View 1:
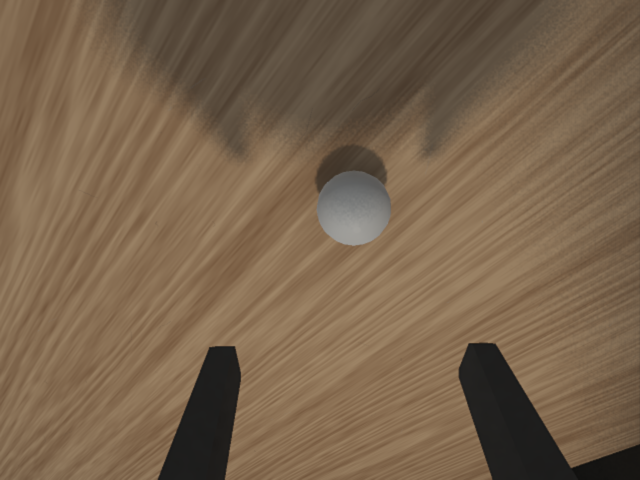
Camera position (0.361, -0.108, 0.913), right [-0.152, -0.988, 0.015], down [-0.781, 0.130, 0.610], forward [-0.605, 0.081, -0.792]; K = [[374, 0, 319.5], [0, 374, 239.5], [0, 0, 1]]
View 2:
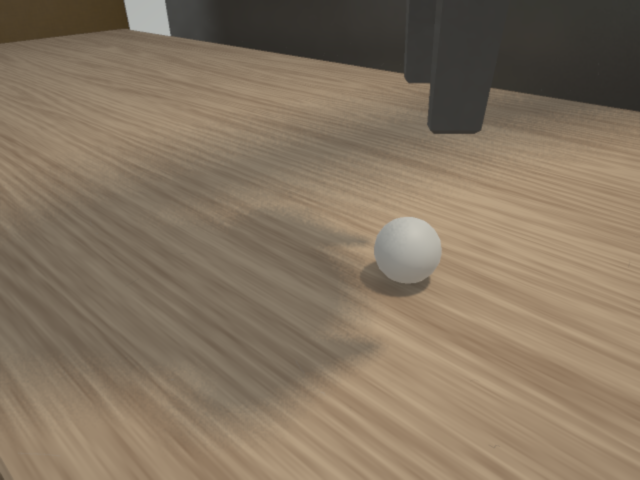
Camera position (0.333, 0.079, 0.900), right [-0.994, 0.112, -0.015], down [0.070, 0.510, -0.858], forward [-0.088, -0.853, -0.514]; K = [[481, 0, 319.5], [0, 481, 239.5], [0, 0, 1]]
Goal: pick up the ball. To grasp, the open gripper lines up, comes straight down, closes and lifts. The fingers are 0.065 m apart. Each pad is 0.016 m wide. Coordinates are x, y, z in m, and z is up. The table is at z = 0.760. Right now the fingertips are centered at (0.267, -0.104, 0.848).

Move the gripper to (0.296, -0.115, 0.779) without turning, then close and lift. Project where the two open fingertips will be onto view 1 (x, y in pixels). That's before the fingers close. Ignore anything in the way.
(272, 157) and (439, 155)

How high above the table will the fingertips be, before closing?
0.019 m

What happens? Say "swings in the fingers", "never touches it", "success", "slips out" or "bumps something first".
never touches it

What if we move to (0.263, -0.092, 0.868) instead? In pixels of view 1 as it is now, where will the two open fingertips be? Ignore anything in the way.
(184, 441) and (438, 437)

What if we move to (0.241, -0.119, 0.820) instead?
(307, 332) and (474, 330)

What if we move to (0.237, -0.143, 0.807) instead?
(365, 307) and (521, 305)
